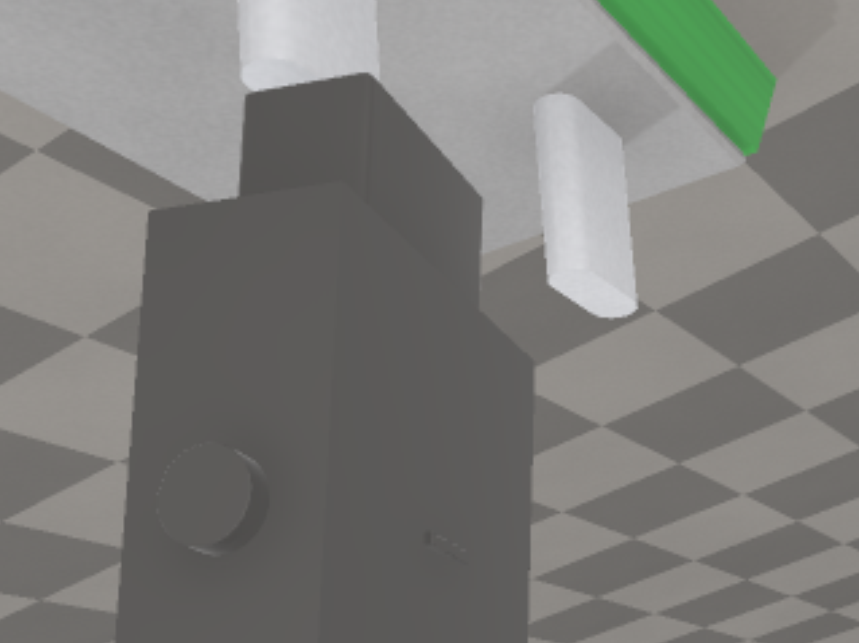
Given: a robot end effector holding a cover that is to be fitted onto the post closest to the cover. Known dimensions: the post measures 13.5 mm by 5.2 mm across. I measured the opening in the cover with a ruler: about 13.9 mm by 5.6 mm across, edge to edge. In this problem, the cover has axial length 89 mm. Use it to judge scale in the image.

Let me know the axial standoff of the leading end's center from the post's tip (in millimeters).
4.3 mm

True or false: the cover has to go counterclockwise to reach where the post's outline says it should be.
True.

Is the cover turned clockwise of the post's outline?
Yes.

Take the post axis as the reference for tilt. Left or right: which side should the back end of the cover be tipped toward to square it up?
Right

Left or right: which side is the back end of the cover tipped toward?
Left

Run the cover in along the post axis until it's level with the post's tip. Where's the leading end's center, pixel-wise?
[368, 99]

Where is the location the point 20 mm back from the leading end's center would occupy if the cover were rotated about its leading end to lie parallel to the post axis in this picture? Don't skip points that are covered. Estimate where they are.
[386, 387]

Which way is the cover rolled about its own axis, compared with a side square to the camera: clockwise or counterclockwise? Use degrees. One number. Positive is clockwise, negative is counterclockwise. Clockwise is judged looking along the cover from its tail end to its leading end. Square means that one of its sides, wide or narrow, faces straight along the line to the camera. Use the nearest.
-31.4

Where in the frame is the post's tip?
[314, 104]

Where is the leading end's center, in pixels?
[371, 148]
